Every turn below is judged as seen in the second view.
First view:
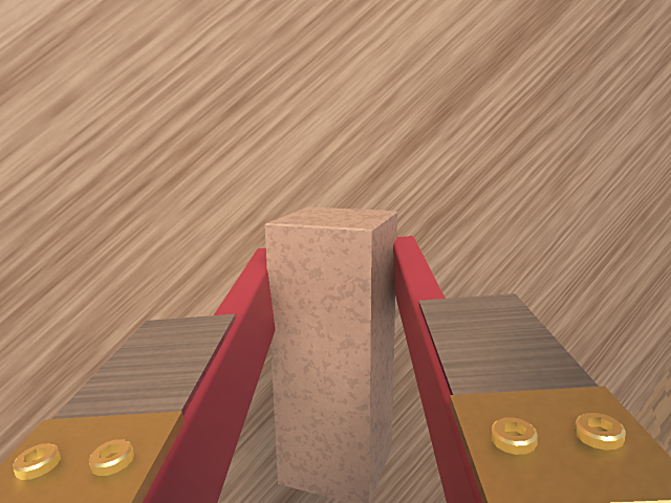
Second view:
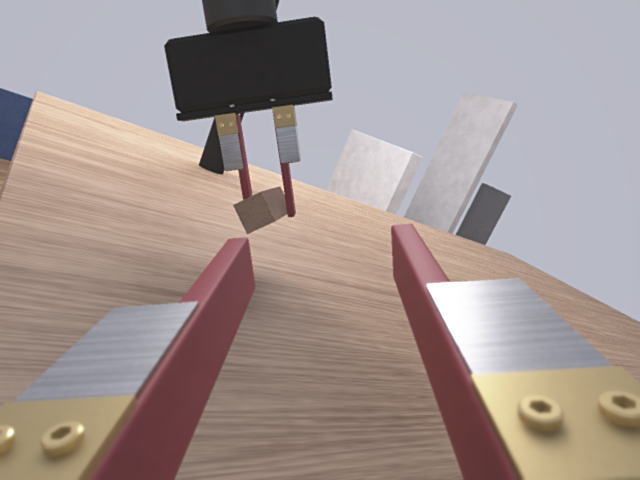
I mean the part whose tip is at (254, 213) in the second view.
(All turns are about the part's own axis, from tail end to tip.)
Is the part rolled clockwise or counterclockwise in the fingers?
Counterclockwise
